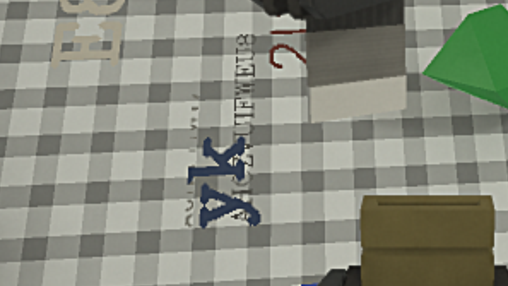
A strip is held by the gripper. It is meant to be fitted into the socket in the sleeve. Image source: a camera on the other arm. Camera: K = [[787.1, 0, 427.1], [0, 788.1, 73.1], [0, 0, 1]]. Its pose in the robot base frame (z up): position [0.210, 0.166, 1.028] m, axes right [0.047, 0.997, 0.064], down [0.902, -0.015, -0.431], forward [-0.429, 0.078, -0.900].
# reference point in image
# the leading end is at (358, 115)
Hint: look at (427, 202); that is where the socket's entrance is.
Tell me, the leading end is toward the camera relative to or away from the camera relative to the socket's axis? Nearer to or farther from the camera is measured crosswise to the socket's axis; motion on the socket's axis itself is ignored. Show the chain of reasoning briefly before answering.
Leading end at (358, 115), socket at (427, 202)
Gap along the axis ≈ 13.8 mm
Pushed straight in, it lands at (360, 229)
Its miss has a component of 26.0 px toward the camera
Scale that way ≈ 2.99 px/mm
Offset = 26.0 / 2.99 = 8.7 mm
=> toward
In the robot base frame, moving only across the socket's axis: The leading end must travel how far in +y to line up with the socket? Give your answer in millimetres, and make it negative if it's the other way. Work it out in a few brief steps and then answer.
Move right ≈ 8.2 mm, along [0.02, 1.00, 0.03]
Move away from the camera ≈ 8.7 mm, along [-0.60, 0.04, -0.80]
y: 8.2 × 1.0 + 8.7 × 0.04 = 8.5 mm
=> 8.5
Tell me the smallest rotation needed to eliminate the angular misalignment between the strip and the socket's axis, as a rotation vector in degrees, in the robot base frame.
[0, 0, 0]
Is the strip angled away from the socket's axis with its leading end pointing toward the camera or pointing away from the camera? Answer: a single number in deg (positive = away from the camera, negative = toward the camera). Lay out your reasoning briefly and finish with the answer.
If it were straight, the strip would be seen about 76° from end-on
It's seen about 76° from end-on
Its rear end leans 76 - 76 = 0°
=> 0
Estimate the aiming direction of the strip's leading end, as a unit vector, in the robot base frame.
[0.80, 0.00, -0.60]
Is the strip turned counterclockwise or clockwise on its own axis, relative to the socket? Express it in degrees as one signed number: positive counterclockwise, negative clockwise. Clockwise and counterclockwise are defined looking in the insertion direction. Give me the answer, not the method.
33
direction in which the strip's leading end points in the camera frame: [0.00, 0.98, 0.19]
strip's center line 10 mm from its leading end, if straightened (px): (357, 28)
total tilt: 0°
